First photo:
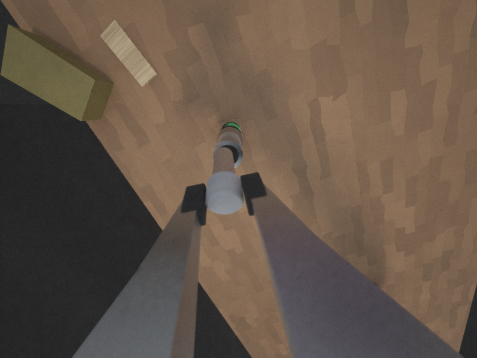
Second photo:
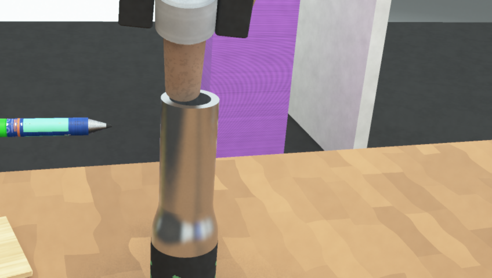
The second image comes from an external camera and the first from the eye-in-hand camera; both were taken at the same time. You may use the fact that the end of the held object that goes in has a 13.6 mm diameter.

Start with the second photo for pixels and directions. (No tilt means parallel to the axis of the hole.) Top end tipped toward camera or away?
toward

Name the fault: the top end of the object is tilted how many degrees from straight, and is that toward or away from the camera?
22 degrees toward the camera

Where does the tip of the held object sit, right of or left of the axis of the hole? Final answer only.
Left

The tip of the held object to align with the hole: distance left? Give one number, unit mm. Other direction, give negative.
-3

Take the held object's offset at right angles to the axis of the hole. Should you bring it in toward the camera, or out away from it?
In toward the camera

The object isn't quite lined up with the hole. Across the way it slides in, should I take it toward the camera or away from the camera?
toward

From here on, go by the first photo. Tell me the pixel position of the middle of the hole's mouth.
(228, 155)

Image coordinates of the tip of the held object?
(223, 155)

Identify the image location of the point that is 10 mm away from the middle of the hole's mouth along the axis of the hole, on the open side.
(227, 159)

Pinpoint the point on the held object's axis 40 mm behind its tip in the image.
(224, 203)

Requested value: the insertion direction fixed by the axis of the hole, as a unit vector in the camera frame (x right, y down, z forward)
[-0.02, -0.39, 0.92]

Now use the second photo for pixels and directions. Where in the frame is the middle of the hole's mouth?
(190, 98)

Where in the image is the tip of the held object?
(182, 90)

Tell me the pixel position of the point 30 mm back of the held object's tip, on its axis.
(185, 17)

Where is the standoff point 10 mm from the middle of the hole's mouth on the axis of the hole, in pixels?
(191, 70)

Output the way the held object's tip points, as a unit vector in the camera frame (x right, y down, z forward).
[-0.10, 0.70, 0.71]

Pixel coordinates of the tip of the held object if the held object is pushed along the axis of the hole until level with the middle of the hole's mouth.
(182, 96)

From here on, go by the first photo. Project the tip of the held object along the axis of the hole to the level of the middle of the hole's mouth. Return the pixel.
(223, 154)

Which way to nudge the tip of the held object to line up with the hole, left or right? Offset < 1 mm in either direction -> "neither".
Right

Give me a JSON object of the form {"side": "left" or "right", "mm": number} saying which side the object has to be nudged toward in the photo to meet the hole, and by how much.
{"side": "right", "mm": 3}
